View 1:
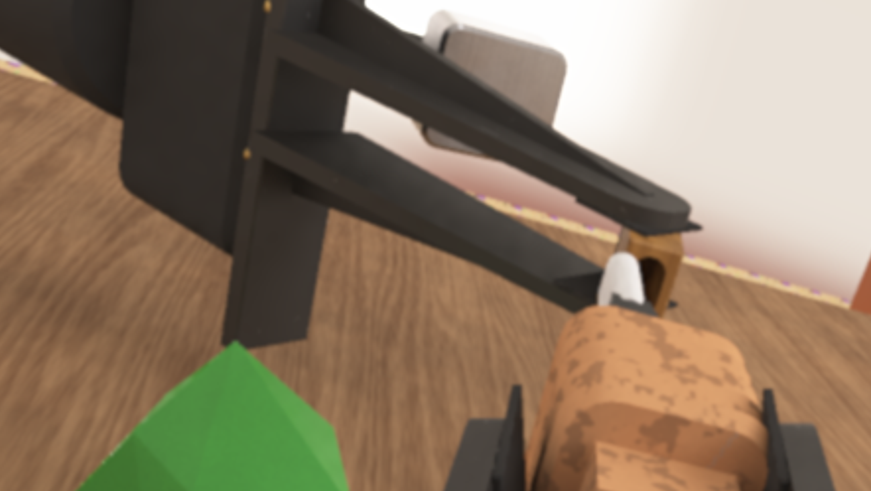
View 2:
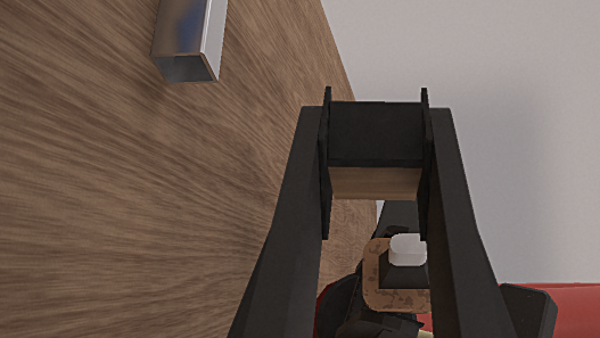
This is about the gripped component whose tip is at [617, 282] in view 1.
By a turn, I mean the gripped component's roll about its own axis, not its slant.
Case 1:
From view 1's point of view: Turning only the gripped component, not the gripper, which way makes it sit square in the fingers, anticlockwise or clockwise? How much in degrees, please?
16° anticlockwise
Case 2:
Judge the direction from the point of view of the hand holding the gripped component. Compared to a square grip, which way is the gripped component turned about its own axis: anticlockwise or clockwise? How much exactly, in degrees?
16° clockwise
